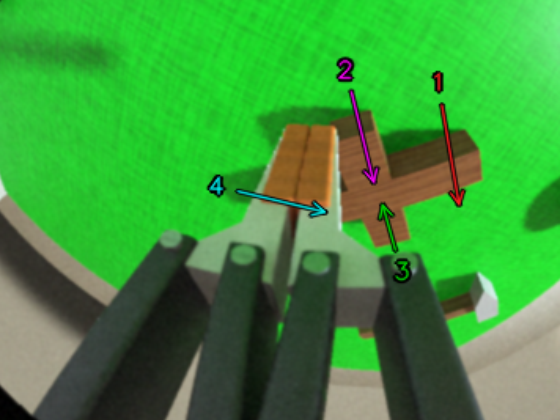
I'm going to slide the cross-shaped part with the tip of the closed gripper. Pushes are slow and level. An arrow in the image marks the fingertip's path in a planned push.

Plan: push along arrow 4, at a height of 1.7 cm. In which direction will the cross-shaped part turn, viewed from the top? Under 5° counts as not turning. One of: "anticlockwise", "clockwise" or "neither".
anticlockwise
